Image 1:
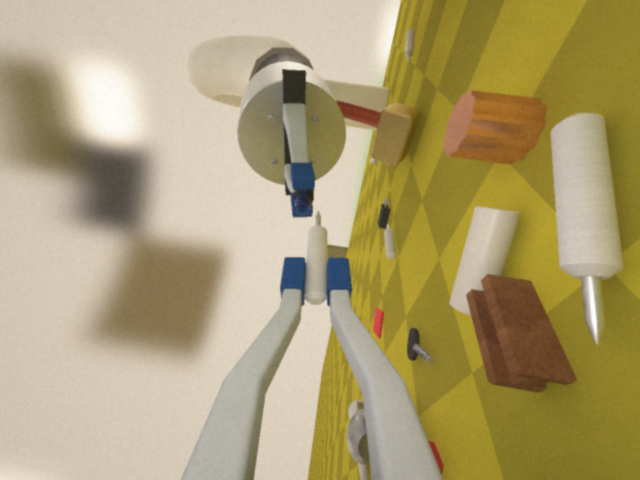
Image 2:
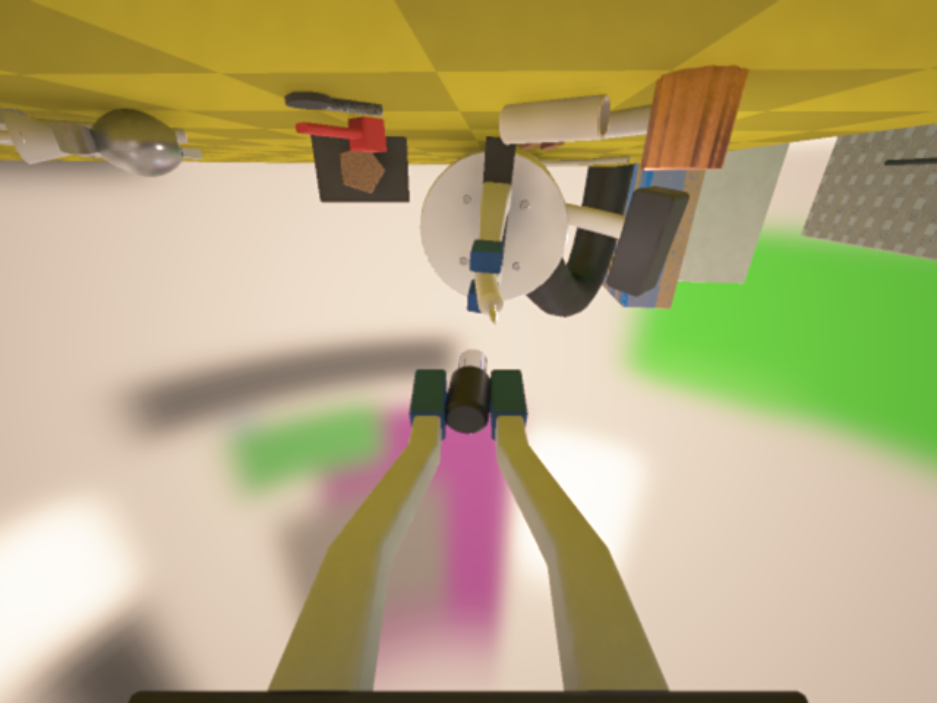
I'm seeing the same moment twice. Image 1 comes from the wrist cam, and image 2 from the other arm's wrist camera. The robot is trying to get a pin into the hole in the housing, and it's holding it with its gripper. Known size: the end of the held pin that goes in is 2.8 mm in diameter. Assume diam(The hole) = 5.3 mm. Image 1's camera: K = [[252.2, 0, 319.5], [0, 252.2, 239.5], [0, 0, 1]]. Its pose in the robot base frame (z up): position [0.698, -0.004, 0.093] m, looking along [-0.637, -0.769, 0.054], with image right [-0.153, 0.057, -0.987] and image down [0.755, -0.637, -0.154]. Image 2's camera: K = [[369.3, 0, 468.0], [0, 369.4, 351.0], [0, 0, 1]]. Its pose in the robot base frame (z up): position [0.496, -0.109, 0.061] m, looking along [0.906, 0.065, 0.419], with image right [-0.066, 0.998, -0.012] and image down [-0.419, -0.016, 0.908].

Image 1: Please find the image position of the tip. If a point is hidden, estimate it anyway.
[318, 210]
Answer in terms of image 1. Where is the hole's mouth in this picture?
[302, 209]
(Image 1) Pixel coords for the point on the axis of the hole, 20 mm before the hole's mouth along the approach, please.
[300, 233]
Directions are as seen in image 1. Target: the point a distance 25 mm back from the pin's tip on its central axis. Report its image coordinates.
[317, 249]
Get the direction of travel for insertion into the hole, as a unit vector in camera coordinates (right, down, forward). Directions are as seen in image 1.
[0.00, -0.67, 0.74]
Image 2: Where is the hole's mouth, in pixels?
[473, 360]
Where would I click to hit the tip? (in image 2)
[495, 324]
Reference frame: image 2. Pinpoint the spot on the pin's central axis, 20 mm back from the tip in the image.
[489, 298]
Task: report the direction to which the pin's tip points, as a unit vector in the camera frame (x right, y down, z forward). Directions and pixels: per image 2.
[0.04, 0.54, -0.84]
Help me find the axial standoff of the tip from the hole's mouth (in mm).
9.2
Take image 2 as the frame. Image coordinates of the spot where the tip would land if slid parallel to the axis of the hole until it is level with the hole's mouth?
[494, 338]
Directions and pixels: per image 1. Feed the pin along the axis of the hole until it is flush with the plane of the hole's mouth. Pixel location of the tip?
[318, 200]
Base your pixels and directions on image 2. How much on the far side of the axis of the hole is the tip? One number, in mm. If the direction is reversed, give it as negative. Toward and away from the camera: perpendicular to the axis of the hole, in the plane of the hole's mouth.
-8.6
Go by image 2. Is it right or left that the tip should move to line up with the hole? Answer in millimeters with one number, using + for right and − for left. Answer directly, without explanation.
-5.8
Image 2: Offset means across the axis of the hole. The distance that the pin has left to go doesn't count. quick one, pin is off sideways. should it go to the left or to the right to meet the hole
to the left
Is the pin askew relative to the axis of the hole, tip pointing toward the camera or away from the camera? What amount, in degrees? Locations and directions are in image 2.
1° toward
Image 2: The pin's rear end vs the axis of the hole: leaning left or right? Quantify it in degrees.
7° left
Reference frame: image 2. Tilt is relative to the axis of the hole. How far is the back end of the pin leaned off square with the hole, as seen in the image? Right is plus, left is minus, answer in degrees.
-7°
